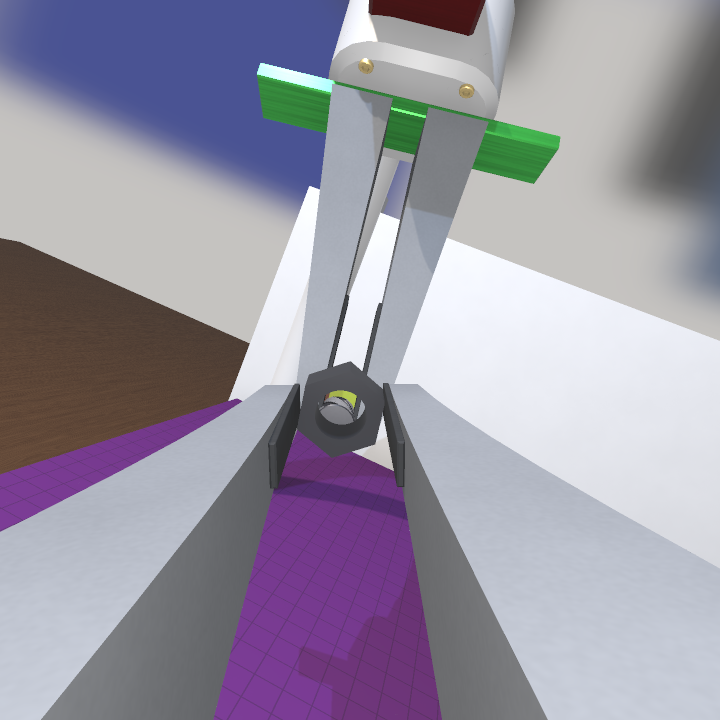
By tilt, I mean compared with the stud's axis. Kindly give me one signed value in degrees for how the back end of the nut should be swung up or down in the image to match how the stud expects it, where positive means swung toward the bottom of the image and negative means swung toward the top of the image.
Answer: -13.2°
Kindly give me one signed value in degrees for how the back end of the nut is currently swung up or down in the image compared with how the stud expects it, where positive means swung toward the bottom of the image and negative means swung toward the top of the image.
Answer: +13.2°
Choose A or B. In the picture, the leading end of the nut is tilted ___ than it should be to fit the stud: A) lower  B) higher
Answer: B
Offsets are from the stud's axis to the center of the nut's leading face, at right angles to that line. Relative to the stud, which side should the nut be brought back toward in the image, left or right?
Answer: Left
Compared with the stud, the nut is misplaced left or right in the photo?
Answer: Right
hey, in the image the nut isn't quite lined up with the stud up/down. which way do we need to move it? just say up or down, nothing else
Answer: down
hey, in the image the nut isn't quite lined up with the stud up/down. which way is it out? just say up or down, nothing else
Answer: up
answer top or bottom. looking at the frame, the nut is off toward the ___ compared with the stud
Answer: top
